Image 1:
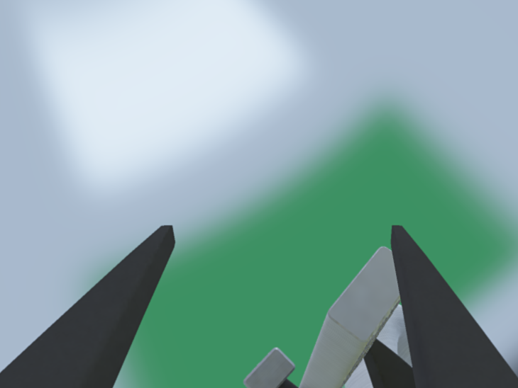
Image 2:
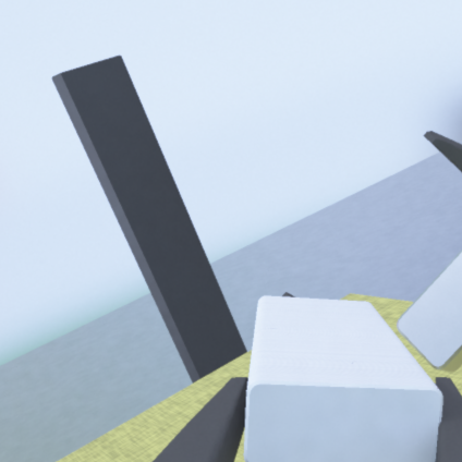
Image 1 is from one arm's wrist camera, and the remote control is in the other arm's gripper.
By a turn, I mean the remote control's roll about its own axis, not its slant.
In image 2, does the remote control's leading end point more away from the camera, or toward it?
away
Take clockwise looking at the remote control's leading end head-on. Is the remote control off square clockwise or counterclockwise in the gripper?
counterclockwise
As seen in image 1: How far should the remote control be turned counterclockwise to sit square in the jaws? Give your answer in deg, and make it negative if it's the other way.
-5
